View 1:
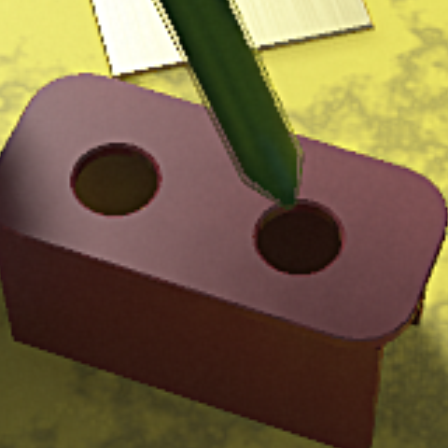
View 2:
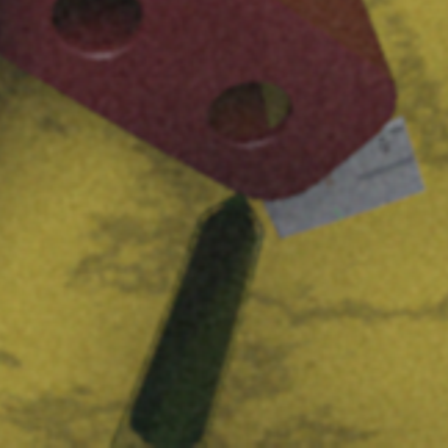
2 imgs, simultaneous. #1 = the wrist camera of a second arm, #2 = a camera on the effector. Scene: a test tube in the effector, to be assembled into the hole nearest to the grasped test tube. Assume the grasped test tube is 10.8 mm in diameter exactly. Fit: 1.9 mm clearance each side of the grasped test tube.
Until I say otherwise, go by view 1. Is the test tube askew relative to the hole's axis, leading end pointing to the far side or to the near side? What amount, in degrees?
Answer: 7 deg to the near side
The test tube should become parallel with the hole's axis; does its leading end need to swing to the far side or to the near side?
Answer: Far side
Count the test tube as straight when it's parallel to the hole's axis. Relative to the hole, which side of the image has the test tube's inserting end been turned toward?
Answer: Right
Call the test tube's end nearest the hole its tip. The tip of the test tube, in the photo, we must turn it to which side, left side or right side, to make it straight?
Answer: left
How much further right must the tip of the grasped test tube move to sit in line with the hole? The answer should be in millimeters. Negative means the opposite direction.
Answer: 2
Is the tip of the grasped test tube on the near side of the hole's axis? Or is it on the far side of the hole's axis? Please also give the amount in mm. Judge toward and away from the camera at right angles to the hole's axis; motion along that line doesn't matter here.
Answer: 5 mm to the near side
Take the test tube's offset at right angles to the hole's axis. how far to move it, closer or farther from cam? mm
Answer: farther, 5 mm
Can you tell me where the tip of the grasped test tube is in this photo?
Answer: [290, 203]
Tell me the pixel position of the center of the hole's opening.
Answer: [299, 236]
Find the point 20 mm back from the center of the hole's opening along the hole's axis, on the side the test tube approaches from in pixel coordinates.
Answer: [302, 167]
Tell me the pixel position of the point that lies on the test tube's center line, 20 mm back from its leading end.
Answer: [250, 119]
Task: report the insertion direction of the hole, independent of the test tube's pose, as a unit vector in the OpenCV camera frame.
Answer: [-0.03, 0.54, 0.84]
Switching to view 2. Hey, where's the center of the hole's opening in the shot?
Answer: [250, 115]
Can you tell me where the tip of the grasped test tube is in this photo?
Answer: [239, 199]
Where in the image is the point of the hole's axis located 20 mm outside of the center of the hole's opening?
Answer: [264, 197]
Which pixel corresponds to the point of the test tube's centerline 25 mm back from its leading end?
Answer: [211, 291]
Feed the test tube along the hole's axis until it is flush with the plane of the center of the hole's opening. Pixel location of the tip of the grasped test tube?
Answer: [230, 132]
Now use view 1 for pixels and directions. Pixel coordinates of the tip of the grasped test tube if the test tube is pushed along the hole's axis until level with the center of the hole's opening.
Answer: [288, 260]
